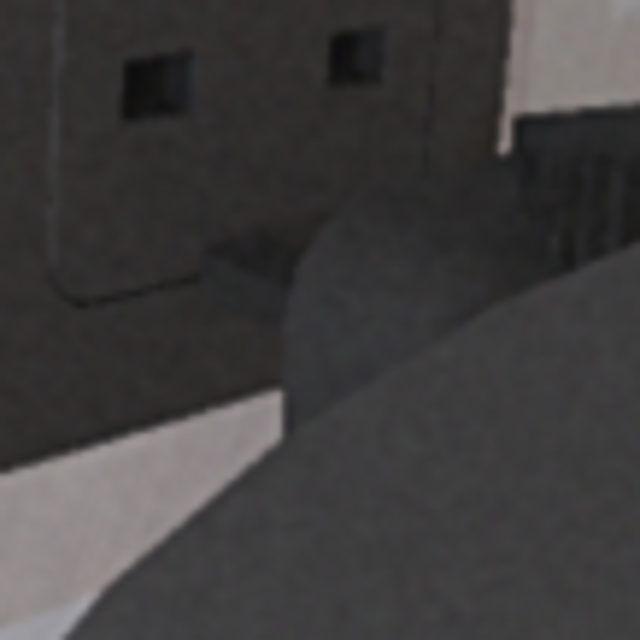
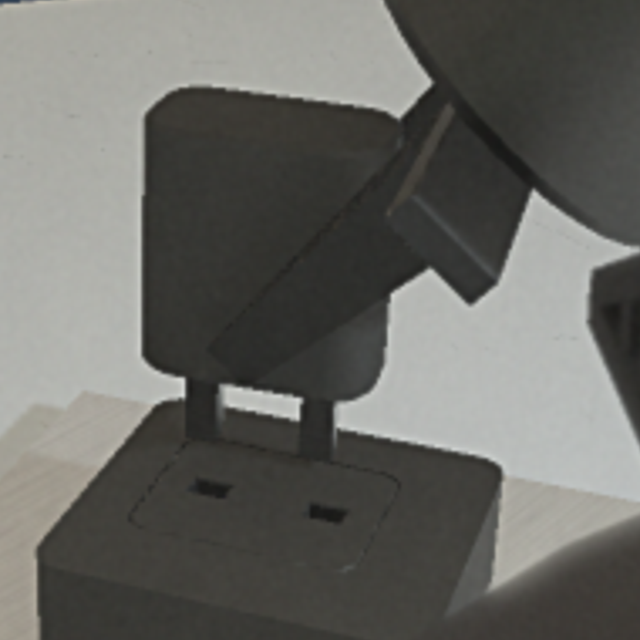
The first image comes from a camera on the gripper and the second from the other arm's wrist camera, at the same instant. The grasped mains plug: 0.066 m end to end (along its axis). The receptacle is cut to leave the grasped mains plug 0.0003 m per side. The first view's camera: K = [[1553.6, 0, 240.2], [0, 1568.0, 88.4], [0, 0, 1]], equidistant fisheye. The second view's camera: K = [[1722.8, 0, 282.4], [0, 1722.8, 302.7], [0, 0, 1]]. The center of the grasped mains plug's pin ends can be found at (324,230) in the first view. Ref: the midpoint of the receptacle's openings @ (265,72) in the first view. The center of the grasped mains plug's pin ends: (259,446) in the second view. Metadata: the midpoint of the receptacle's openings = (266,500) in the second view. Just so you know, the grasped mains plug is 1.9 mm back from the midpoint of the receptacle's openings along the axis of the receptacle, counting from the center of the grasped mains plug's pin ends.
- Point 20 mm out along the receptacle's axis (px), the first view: (445,131)
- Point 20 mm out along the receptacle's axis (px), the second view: (270,402)
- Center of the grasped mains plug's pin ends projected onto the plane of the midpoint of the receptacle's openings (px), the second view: (259,455)
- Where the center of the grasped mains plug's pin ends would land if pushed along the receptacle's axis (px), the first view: (309,224)
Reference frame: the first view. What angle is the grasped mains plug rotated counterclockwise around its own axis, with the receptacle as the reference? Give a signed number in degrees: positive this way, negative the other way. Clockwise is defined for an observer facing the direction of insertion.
3
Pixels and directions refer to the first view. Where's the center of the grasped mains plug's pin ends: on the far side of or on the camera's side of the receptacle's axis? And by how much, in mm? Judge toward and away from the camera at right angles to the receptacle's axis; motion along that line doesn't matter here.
Far side, 12 mm
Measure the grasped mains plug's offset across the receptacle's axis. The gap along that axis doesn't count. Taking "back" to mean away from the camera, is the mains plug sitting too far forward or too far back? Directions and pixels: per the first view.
too far back
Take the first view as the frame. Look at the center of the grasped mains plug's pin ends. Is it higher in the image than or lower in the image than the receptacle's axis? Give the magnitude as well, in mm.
Lower, 11 mm
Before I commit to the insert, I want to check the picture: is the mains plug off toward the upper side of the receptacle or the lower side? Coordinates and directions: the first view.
It's off toward the lower side in the picture.
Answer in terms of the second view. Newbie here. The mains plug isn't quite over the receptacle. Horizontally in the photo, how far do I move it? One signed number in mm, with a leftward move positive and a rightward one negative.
-2 mm
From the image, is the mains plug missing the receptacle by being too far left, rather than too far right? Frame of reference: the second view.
Yes
